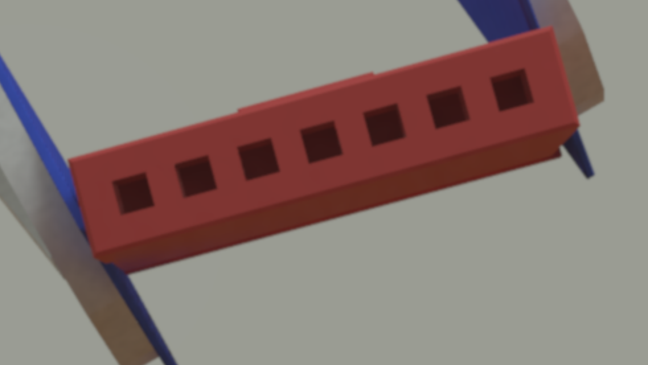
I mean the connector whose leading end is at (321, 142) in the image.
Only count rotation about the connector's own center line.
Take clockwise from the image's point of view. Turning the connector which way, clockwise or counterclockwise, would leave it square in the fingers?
counterclockwise
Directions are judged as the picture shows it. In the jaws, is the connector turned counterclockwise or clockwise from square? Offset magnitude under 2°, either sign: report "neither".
clockwise
